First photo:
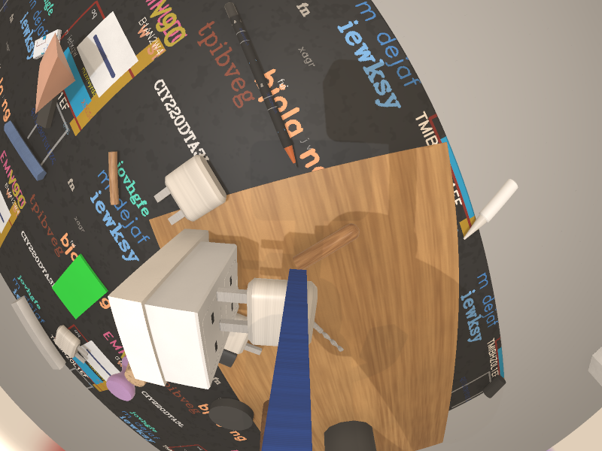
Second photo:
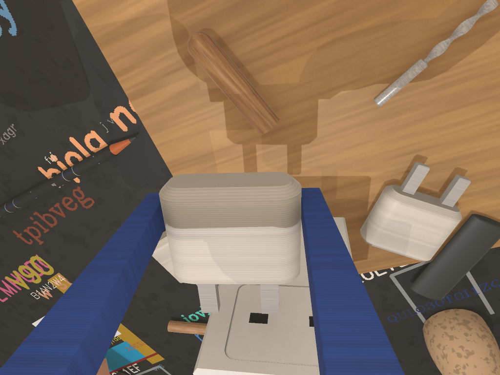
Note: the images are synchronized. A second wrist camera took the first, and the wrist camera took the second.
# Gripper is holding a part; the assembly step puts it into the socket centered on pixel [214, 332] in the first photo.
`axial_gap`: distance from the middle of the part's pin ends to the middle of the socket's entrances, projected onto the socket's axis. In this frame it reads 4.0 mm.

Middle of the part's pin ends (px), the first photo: [218, 310]
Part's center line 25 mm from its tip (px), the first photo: [262, 313]
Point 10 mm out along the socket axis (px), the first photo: [230, 334]
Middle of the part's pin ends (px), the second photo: [240, 310]
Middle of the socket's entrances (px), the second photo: [288, 319]
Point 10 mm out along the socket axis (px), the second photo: [287, 300]
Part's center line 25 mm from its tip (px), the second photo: [235, 255]
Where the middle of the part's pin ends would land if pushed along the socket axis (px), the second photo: [241, 317]
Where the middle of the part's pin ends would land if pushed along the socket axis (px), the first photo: [211, 309]

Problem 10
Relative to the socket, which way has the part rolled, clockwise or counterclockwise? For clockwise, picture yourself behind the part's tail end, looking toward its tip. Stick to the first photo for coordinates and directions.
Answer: Counterclockwise

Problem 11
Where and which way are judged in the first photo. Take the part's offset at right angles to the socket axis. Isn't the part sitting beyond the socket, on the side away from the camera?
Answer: No

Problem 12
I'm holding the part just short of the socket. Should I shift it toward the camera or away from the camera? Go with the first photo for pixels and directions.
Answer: I should shift it away from the camera.

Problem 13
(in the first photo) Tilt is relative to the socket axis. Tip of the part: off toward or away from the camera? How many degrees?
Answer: Toward, 3°

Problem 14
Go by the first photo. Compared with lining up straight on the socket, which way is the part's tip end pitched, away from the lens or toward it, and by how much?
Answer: Toward the lens, 3°

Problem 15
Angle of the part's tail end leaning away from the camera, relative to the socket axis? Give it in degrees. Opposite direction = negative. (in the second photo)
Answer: +3
